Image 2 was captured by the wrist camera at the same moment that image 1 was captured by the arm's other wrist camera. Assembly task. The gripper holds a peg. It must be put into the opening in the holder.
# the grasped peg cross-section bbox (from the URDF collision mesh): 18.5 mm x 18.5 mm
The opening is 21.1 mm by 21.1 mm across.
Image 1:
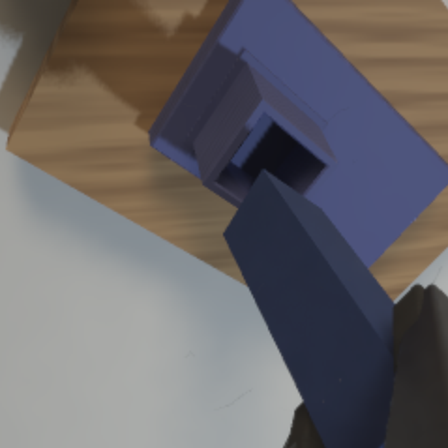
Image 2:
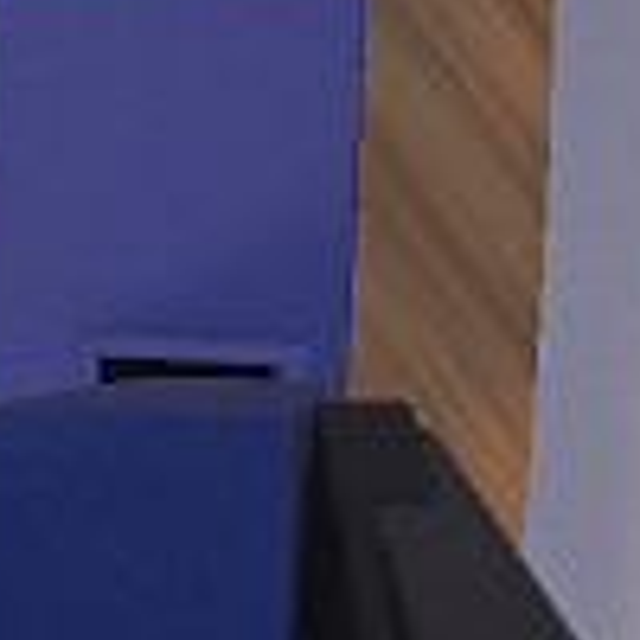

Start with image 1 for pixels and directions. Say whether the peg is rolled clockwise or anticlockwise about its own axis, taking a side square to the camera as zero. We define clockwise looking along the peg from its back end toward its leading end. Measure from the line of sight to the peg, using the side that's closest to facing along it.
Anticlockwise
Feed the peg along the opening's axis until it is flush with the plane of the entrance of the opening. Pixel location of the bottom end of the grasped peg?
[261, 188]
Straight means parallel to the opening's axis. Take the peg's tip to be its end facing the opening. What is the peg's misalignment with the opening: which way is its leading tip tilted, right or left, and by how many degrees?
Left, 6.8 degrees
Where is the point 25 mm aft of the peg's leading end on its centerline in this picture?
[303, 269]
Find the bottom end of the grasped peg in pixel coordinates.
[272, 221]
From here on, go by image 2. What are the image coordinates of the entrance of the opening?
[188, 452]
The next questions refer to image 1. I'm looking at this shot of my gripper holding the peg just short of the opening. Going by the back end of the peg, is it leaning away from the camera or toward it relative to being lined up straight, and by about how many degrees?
Toward the camera, 4.0°
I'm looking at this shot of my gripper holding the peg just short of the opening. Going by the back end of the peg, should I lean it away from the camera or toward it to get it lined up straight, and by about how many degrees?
Away from the camera, 4.0°
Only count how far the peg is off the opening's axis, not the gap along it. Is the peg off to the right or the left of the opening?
It's off to the left.
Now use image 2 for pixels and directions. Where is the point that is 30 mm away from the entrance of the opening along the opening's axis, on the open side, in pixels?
[197, 477]
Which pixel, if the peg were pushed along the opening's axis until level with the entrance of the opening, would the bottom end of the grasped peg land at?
[228, 453]
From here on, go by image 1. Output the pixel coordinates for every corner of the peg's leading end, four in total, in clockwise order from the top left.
[262, 168], [321, 208], [281, 267], [222, 234]
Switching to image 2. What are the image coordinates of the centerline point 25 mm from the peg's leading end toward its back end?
[217, 486]
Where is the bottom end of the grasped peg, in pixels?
[237, 466]
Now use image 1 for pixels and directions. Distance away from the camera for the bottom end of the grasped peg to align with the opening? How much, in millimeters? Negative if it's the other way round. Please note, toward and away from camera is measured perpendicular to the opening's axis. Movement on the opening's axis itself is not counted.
-2.7
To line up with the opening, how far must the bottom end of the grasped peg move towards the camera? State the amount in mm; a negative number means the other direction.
+2.7
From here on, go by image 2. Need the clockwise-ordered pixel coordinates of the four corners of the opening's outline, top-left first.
[101, 356], [284, 366], [273, 547], [92, 537]
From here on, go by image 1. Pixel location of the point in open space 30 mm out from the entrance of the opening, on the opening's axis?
[295, 237]
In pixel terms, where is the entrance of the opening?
[272, 174]
